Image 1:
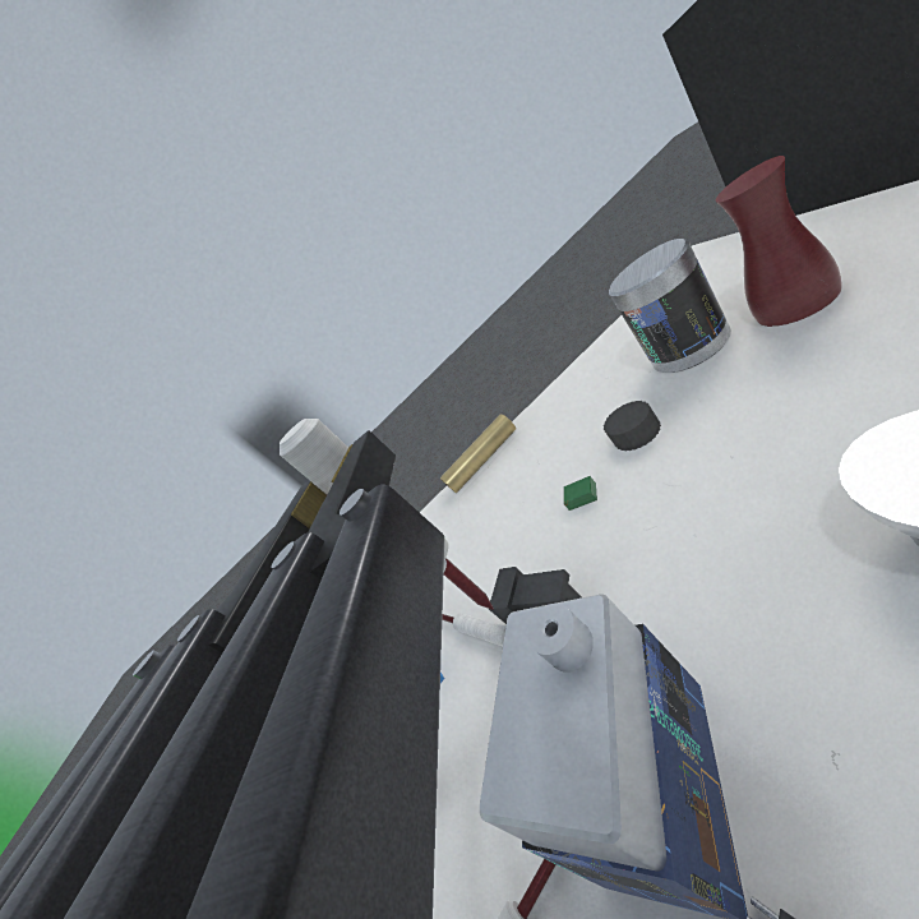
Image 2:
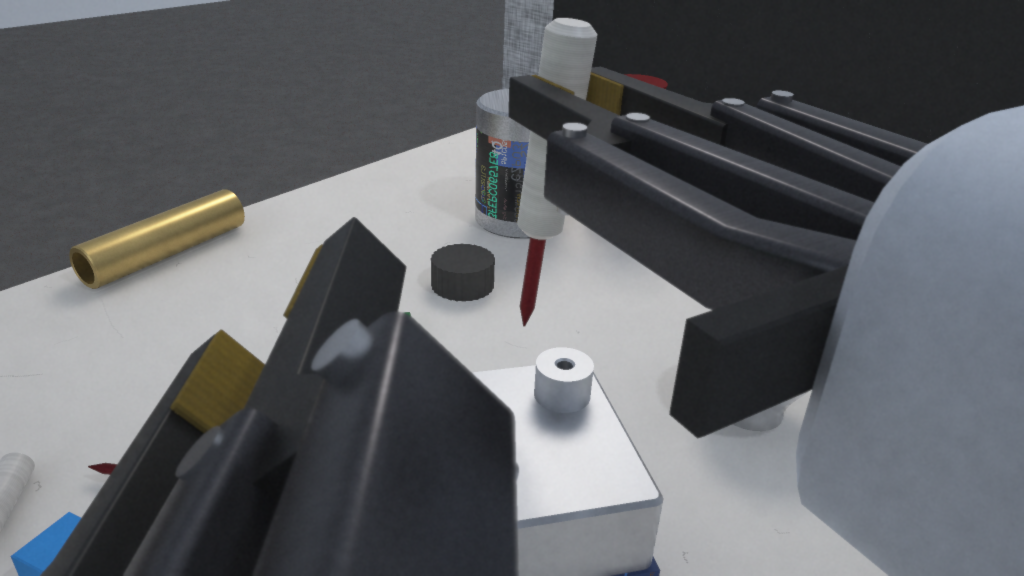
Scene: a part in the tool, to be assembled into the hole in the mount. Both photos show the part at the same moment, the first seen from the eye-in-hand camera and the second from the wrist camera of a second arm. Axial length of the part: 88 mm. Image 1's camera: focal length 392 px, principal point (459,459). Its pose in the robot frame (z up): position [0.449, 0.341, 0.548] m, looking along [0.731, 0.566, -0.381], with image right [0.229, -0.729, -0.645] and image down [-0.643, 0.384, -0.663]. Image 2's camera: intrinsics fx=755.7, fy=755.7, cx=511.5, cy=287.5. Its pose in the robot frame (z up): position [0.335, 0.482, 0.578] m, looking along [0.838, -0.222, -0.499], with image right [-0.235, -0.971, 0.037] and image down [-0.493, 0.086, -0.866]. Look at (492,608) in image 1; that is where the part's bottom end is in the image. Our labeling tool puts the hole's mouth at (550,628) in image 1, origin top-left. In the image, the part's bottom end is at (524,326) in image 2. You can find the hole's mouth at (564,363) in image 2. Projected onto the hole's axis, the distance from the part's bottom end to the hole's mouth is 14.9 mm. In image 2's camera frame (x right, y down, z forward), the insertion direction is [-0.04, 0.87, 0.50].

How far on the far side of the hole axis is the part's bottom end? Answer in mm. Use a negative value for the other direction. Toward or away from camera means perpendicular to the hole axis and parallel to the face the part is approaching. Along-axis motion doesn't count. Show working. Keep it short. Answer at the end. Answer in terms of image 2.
Image 2: leading end at (524,326), hole at (564,363)
Image 1: leading end at (492,608), hole at (550,628)
Let g be the gap along the axis, d the offset away from image 2's camera, and s the offset to the right in image 2
s ≈ -13.2 mm
In image 2 it looks 10.1 mm out along the axis: 0.82 g + 0.58 d + 0.02 s = 10.1
In image 1 it looks 8.2 mm across the axis (down is positive): -0.91 d - 0.41 s = 8.2
Solving: g = 14.8 mm, d = -3.1 mm
Answer: -3.1
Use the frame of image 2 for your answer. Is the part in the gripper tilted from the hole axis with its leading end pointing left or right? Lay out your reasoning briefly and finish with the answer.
Leading end at (524,326)
50 mm back along its center line: (548,170)
If it were straight, that would be at (532,168)
The difference has a component of 16.4 px right
At about 3.76 px/mm, that's 16.4 / 3.76 = 4.4 mm
Its rear end leans asin(4.4 / 50) = 5° that way, so its leading end points left
Answer: Left
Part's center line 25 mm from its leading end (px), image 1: (449,570)
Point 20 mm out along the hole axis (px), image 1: (515,596)
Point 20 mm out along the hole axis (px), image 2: (569,309)
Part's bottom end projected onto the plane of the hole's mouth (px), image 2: (522,366)
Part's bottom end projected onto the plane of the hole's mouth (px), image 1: (518,630)
